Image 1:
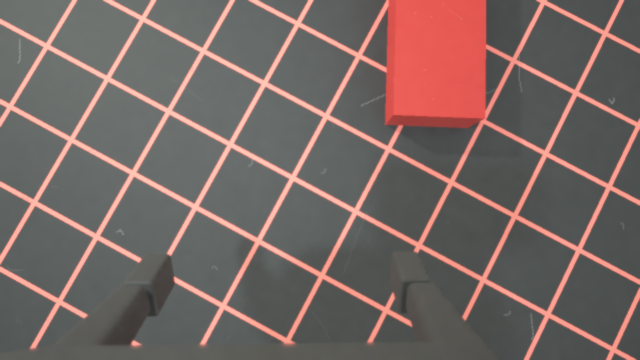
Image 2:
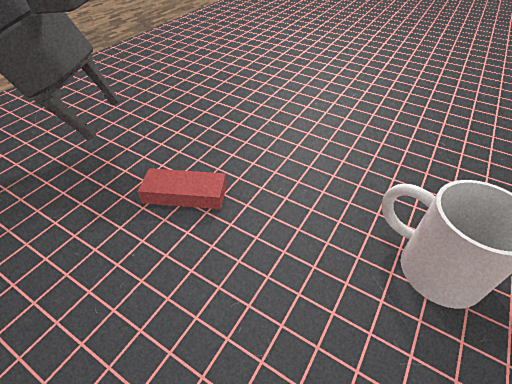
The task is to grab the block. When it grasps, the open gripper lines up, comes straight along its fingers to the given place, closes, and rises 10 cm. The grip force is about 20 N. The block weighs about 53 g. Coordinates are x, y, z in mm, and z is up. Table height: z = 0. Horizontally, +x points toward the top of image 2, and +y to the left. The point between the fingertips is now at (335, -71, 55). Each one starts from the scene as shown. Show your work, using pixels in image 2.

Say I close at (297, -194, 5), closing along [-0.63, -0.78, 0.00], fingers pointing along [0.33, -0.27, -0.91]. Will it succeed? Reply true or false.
Open fingertips: (195, 163) and (233, 186)
Their height above the table: 5 mm
Way in: clear.
The fingers overlap it by 17 mm from their tips.
They only catch its edge, so the first finger pushes it aside.
Answer: false

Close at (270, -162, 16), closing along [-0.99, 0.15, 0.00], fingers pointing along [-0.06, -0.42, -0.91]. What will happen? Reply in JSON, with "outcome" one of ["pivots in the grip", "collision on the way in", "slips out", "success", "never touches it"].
Open fingertips: (171, 205) and (189, 164)
Their height above the table: 16 mm
Way in: clear.
The fingers overlap it by 5 mm from their tips.
Width at the pads: 36 mm
Once gripped, the pads press on it head-on.
Weight: about 53 g
Center of mass: (184, 188)
The pads can hold that.
Answer: {"outcome": "success"}

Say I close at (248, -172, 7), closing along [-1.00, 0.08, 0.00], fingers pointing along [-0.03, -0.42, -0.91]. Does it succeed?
Open fingertips: (180, 228) and (194, 183)
Their height above the table: 7 mm
Way in: a finger hits the block at (183, 174).
Answer: No.

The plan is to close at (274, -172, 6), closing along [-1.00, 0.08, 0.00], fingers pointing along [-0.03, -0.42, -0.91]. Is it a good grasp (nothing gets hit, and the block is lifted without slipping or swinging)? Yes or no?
Open fingertips: (185, 208) and (197, 168)
Their height above the table: 6 mm
Way in: clear.
The fingers overlap it by 15 mm from their tips.
Width at the pads: 36 mm
Once gripped, the pads press on it head-on.
Weight: about 53 g
Center of mass: (184, 188)
The pads can hold that.
Answer: Yes

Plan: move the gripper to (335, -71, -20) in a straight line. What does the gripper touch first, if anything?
Path of the gripper's tip: (104, 118) to (125, 168)
Height above the table: 55 mm to -20 mm
After 53 mm, a finger hits the table at (106, 173).
Answer: The table
